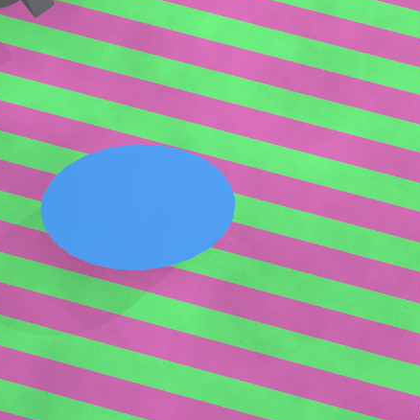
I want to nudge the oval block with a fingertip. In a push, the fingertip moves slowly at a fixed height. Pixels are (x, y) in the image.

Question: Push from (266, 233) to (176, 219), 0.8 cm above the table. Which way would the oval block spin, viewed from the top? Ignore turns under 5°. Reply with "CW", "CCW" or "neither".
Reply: neither

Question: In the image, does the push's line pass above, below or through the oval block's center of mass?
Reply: Through it

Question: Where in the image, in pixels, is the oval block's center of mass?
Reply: (138, 210)

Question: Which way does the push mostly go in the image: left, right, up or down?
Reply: left
